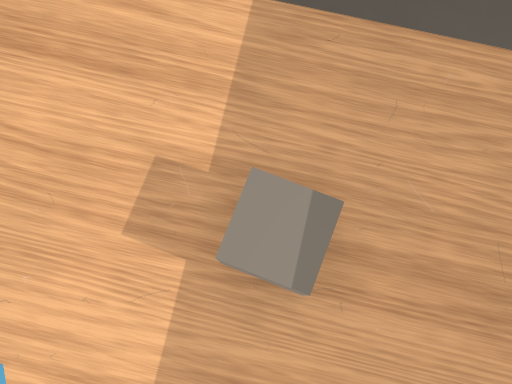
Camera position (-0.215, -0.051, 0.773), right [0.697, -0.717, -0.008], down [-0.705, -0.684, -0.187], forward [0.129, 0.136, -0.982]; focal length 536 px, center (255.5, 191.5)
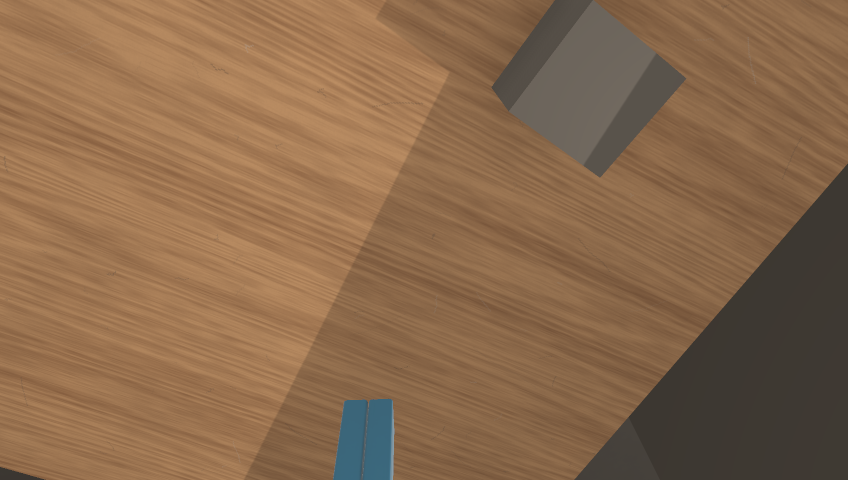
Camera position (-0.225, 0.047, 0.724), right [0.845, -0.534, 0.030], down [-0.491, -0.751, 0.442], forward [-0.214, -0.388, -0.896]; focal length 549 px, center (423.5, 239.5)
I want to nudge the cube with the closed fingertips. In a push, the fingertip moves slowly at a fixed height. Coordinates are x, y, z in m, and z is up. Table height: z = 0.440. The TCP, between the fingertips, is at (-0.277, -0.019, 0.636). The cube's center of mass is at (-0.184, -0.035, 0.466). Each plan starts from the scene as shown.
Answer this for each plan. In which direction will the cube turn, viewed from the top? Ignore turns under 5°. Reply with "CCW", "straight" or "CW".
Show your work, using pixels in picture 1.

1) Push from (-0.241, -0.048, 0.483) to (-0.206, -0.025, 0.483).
Center of mass: (278, 235)
Path: (221, 327) to (236, 248)
Looking along the push, its line passes 0.021 m left of the center of mass.
Pushing on the left turns it clockwise.
Answer: CW

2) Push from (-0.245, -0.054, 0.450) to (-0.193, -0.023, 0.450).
Center of mass: (278, 235)
Path: (228, 334) to (253, 235)
Looking along the push, its line passes 0.015 m left of the center of mass.
Pushing on the left turns it clockwise.
Answer: CW

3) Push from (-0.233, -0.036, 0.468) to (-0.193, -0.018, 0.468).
Center of mass: (278, 235)
Path: (217, 298) to (246, 225)
Looking along the push, its line passes 0.019 m left of the center of mass.
Pushing on the left turns it clockwise.
Answer: CW

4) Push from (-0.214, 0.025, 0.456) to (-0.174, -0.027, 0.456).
Center of mass: (278, 235)
Path: (171, 203) to (278, 216)
Looking along the push, its line passes 0.013 m left of the center of mass.
Pushing on the left turns it clockwise.
Answer: CW

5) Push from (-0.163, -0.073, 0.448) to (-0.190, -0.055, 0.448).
Center of mass: (278, 235)
Path: (346, 258) to (294, 268)
Looking along the push, its line passes 0.020 m left of the center of mass.
Pushing on the left turns it clockwise.
Answer: CW
